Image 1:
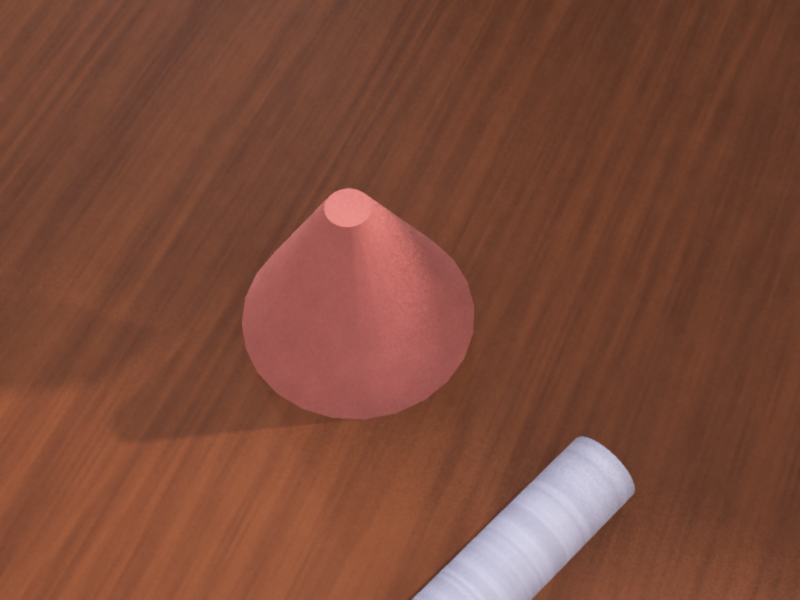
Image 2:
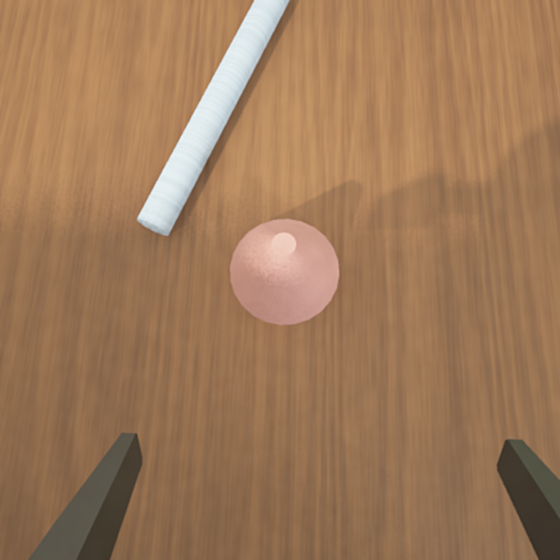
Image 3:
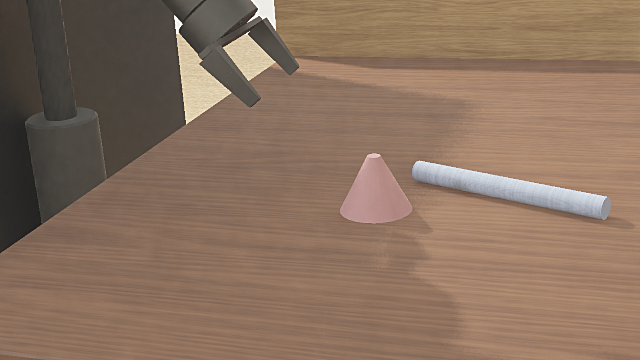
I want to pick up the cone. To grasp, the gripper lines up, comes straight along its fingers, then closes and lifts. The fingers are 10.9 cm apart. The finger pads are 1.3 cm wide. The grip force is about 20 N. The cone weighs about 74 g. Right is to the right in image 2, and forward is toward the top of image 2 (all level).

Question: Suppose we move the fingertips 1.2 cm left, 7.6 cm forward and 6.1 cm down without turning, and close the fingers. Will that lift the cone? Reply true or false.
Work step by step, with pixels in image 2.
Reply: Open fingertips: (171, 261) and (395, 263)
Their height above the table: 6.2 cm
Way in: clear.
Between the pads: nothing. They close 1.0 cm short of it.
Answer: false

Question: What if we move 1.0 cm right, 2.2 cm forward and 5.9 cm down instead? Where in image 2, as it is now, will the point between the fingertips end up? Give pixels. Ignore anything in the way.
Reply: (331, 375)

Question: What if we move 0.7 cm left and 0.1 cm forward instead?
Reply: (294, 446)

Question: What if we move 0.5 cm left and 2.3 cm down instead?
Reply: (300, 438)
